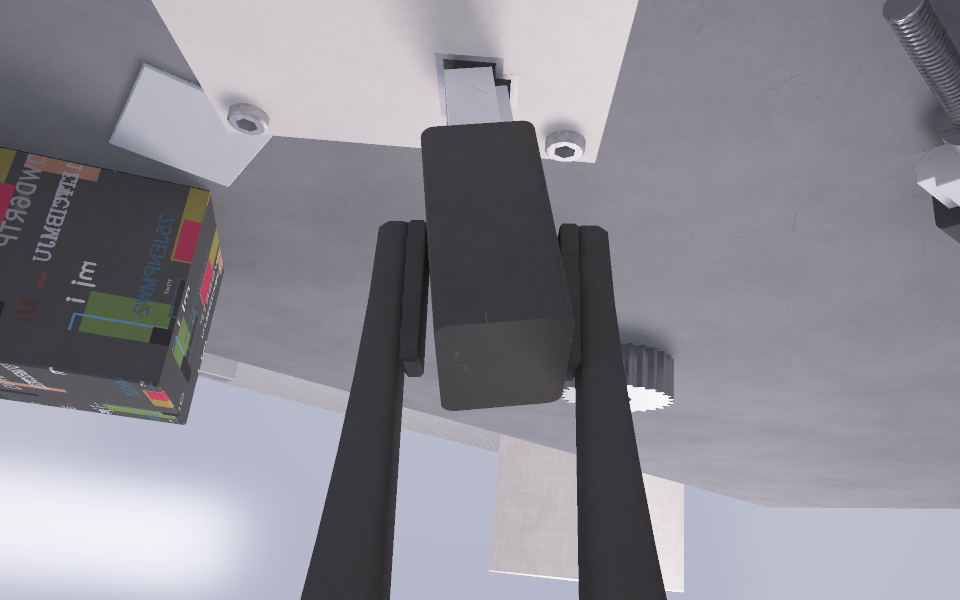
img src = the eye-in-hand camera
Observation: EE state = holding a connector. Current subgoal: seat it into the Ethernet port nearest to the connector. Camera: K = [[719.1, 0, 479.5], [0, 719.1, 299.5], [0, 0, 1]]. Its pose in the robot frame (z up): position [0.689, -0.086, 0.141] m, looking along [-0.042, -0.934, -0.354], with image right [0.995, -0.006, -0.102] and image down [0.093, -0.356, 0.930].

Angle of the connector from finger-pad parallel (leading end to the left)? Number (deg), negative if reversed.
7
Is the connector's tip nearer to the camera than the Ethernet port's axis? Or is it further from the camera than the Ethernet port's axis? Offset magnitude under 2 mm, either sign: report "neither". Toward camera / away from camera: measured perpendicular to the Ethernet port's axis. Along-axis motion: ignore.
neither
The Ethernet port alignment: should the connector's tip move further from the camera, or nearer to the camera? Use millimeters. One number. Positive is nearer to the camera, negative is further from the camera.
0.0
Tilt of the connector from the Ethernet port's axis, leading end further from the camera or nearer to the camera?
further
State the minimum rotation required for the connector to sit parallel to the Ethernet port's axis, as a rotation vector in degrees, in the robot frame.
[15, -11, 0]
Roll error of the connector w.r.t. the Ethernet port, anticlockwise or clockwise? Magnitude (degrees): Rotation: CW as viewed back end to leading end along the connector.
0°
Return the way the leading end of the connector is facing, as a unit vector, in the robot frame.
[-0.19, -0.26, -0.95]
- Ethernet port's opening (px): (470, 88)
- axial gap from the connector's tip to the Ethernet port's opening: 2.2 mm
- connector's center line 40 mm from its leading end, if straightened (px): (434, 367)
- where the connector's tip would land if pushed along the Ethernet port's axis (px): (470, 88)
